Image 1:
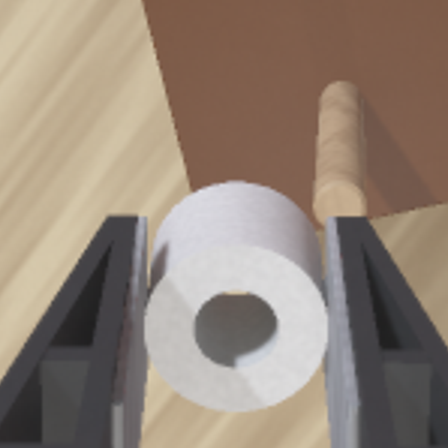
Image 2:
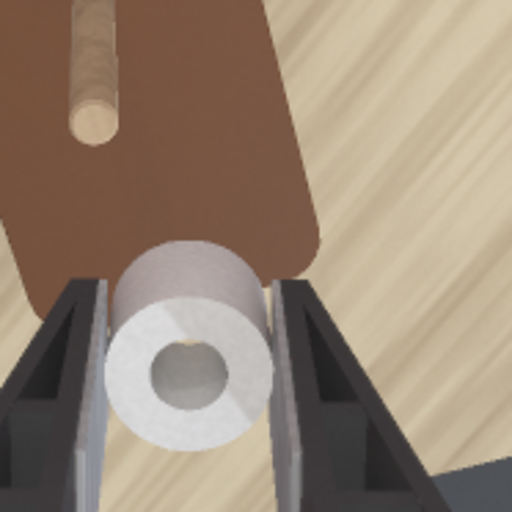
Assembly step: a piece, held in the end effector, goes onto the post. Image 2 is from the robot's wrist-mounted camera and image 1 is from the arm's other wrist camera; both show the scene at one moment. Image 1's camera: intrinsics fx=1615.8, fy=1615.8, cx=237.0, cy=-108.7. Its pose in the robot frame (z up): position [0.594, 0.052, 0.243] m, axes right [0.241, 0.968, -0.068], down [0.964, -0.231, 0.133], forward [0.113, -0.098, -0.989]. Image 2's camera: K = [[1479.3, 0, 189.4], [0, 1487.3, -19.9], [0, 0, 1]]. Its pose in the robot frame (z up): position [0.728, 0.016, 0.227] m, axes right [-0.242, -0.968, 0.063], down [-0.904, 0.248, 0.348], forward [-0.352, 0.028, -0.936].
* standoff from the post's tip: 0.032 m
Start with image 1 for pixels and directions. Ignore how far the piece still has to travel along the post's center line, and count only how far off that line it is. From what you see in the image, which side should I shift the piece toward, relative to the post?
The right
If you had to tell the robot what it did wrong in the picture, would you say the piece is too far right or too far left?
I'd say it's too far left.
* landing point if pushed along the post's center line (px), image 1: [256, 157]
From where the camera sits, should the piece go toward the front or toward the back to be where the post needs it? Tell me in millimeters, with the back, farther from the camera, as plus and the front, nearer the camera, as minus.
+5 mm
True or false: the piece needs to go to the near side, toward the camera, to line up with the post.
False
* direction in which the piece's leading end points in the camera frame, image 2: [0.00, -0.24, 0.97]
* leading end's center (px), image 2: [189, 311]
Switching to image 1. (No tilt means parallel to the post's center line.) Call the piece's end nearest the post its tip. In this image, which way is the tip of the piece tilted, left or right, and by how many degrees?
Left, 4.3 degrees
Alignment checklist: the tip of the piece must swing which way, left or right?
right
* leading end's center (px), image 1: [236, 259]
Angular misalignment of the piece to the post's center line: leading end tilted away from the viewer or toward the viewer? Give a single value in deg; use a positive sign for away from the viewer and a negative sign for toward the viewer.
-6.0
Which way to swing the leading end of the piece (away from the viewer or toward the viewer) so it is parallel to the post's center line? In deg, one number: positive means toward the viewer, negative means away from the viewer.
-6.0
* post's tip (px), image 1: [340, 208]
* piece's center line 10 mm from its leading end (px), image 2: [188, 359]
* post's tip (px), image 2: [93, 124]
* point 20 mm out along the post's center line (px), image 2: [94, 205]
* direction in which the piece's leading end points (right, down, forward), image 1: [0.00, -0.24, 0.97]
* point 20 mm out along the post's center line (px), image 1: [339, 272]
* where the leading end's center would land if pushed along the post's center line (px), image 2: [172, 164]
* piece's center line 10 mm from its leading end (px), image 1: [236, 312]
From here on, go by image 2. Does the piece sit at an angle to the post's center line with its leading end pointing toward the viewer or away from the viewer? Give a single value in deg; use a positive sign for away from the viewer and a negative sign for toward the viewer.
+6.5
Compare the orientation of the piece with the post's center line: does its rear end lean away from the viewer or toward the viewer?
toward
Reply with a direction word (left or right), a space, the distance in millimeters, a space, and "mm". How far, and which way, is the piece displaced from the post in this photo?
right 9 mm
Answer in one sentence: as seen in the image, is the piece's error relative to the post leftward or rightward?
Its error is rightward.
